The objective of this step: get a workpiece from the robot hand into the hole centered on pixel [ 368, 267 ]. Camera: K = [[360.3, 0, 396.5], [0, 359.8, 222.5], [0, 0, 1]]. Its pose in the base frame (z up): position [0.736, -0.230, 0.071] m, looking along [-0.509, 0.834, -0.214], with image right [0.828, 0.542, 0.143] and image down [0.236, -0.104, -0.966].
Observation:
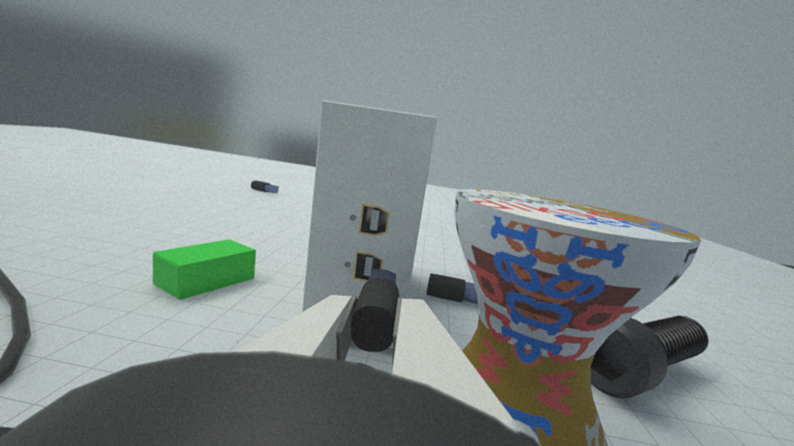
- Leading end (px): (384, 281)
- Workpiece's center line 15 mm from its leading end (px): (379, 302)
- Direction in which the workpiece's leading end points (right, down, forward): [0.06, -0.21, 0.98]
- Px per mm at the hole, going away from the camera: 2.9

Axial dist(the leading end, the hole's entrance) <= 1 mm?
No
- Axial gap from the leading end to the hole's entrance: 6.1 mm
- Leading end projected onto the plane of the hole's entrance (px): (386, 274)
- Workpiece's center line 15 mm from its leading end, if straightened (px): (379, 302)

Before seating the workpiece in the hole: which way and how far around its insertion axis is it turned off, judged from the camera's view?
counterclockwise 6.6°

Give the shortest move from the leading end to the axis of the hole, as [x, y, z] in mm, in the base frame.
[-5.3, -3.1, 1.5]

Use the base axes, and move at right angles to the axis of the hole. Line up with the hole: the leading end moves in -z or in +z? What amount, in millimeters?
+z, 1.5 mm

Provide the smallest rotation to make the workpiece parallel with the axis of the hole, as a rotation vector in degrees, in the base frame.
[0, 0, 0]

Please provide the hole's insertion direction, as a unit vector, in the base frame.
[-0.50, 0.87, 0.00]
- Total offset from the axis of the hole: 6.3 mm
